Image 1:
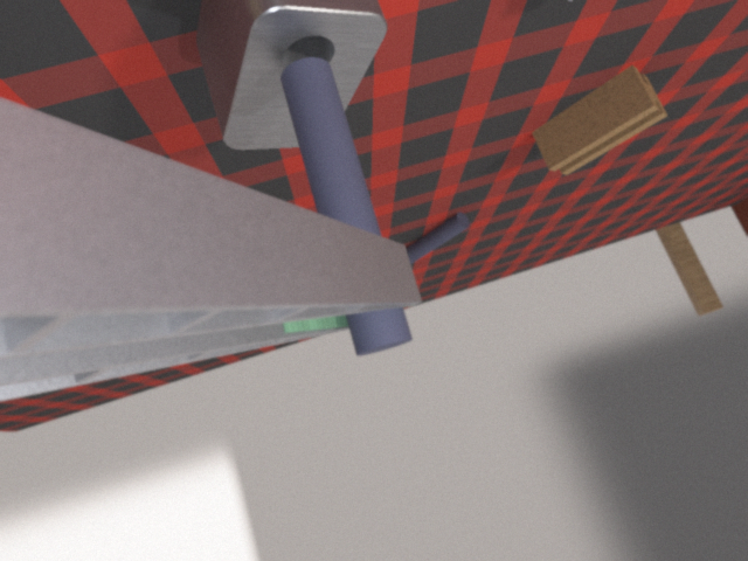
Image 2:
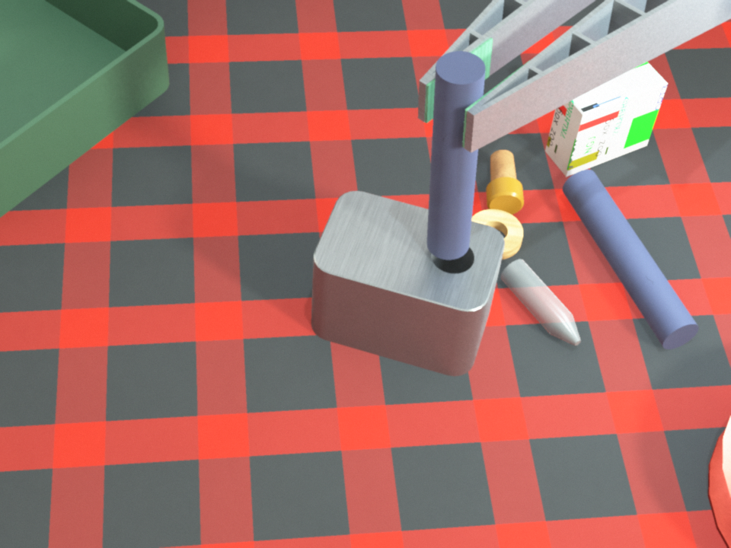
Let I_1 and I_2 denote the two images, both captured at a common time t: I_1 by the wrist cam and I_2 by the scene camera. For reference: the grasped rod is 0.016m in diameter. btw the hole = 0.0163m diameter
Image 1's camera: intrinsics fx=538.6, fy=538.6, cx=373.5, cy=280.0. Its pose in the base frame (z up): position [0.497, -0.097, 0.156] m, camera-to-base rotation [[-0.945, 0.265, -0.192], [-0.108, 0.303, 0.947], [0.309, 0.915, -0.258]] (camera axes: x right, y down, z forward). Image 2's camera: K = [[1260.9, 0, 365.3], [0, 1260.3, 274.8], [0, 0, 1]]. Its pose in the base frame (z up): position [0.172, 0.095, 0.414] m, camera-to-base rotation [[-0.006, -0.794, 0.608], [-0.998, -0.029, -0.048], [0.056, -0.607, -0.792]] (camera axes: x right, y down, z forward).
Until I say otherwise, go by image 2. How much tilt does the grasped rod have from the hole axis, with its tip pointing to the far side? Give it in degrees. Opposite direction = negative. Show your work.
Tip at (448, 243)
50 mm back along its center line: (454, 148)
If it were straight, that would be at (463, 152)
The difference has a component of 2.0 px to the far side
At about 2.12 px/mm, that's 2.0 / 2.12 = 0.9 mm
Its rear end leans asin(0.9 / 50) = 1° that way, so its tip points to the near side
=> -1
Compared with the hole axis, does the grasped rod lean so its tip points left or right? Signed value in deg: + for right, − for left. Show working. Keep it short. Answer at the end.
Tip at (448, 243)
50 mm back along its center line: (454, 148)
If it were straight, that would be at (463, 152)
The difference has a component of 9.4 px left
At about 2.92 px/mm, that's 9.4 / 2.92 = 3.2 mm
Its rear end leans asin(3.2 / 50) = 4° that way, so its tip points right
=> +4
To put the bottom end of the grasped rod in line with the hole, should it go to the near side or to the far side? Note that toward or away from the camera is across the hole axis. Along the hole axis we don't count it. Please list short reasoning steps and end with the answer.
Image 2: tip at (448, 243), hole at (452, 256)
Image 1: tip at (306, 74), hole at (309, 55)
Let g be the gap along the axis, d the offset away from image 2's camera, and s the offset to the right in image 2
s ≈ -2.6 mm
In image 2 it looks 4.5 mm out along the axis: 0.63 g + 0.78 d = 4.5
In image 1 it looks 4.8 mm out along the axis: 0.78 g - 0.24 d - 0.57 s = 4.8
Solving: g = 4.8 mm, d = 1.9 mm
=> near side
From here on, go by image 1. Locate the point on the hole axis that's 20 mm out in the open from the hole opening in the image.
(328, 110)
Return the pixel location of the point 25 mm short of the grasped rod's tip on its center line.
(327, 147)
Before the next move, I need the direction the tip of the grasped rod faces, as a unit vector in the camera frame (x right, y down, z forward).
[-0.27, -0.94, 0.21]
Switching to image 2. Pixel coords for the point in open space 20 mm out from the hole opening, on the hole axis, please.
(458, 222)
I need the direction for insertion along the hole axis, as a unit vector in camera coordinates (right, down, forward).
[-0.06, 0.61, 0.79]
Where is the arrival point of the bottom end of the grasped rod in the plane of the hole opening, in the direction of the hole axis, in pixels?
(446, 251)
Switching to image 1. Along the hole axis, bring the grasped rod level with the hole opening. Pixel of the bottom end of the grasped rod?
(301, 62)
